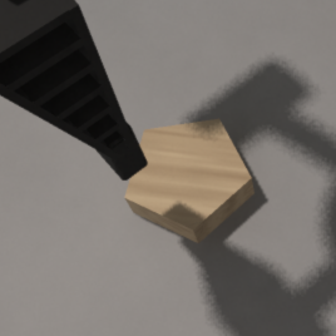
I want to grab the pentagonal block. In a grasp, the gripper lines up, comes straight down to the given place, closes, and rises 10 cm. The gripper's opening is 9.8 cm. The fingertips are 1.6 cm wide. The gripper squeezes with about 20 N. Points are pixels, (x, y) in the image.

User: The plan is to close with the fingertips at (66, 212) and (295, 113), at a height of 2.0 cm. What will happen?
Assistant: The fingers miss it, and close on air.
